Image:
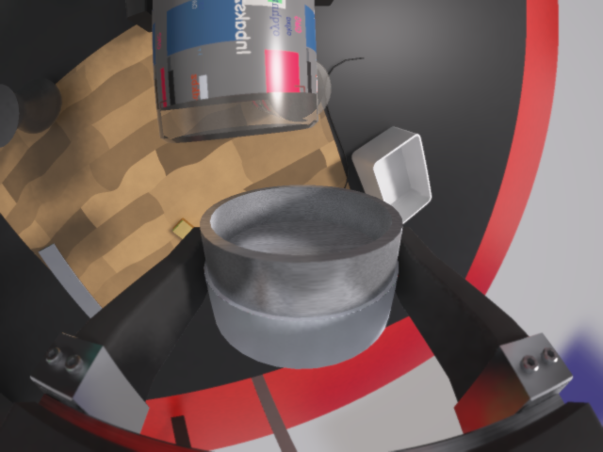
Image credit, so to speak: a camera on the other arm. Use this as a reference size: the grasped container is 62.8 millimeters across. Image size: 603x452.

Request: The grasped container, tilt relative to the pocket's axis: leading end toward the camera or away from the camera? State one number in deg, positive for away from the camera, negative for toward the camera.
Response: 2
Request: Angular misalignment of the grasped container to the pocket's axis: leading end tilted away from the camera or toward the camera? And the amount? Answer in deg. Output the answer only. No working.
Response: 2 deg away
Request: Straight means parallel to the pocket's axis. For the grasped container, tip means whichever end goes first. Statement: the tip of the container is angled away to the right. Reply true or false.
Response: true
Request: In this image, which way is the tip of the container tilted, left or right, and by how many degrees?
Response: Right, 2 degrees
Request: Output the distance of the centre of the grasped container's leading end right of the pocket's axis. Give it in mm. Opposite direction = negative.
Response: -23
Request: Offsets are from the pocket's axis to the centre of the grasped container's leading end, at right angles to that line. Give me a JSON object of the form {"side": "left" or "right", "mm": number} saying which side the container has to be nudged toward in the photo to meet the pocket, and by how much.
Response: {"side": "right", "mm": 23}
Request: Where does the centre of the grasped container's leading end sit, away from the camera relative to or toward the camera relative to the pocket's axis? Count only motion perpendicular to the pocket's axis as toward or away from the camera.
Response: Away
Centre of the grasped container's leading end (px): [239, 130]
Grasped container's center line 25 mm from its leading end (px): [235, 69]
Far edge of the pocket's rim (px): [292, 187]
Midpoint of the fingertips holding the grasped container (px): [234, 2]
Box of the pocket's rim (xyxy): [210, 186, 391, 255]
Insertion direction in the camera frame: [0.00, 0.92, 0.40]
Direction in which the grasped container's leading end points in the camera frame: [0.04, 0.90, 0.43]
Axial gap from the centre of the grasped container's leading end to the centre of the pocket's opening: 30 mm
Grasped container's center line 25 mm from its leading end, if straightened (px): [237, 69]
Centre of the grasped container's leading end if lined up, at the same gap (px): [300, 129]
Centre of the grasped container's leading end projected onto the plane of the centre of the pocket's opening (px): [243, 202]
